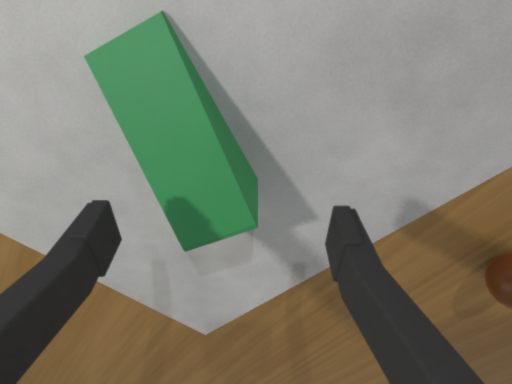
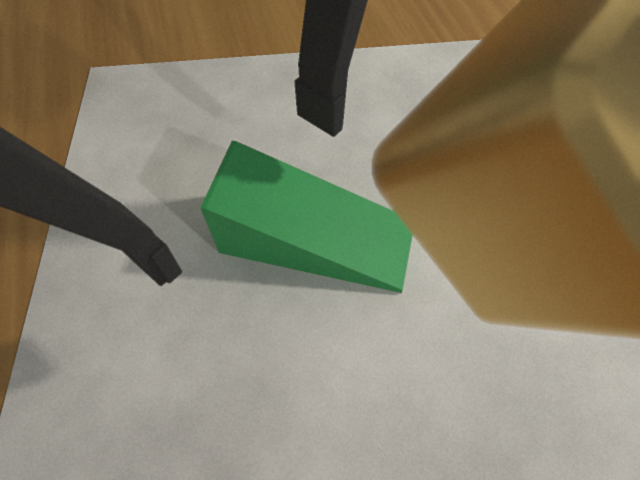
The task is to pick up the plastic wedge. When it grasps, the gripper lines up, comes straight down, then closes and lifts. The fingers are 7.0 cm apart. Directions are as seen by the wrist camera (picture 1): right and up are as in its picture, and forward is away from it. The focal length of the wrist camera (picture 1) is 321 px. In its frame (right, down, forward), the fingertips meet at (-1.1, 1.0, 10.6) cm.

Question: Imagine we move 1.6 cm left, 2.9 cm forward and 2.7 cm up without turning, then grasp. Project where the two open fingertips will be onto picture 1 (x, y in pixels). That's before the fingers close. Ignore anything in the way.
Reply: (107, 149) and (274, 153)

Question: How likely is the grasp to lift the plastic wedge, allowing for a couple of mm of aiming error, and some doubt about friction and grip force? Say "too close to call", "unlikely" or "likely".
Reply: likely

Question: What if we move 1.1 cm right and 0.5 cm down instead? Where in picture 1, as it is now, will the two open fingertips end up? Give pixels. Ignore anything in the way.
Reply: (148, 237) and (360, 241)

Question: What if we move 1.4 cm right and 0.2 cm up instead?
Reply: (159, 213) and (370, 218)

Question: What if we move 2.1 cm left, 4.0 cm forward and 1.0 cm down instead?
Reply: (109, 235) and (263, 238)

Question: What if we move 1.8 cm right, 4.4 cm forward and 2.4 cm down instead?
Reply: (196, 264) and (345, 267)
